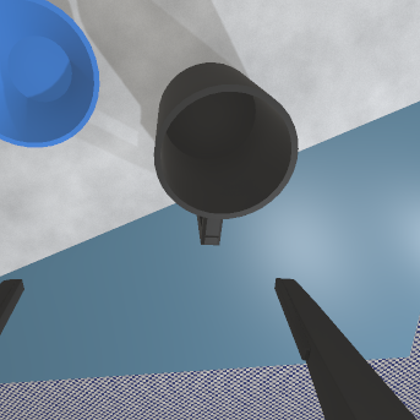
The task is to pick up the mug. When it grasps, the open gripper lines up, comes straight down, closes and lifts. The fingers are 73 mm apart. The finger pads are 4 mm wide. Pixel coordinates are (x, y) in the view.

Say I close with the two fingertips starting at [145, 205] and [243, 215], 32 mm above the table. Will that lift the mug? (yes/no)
yes
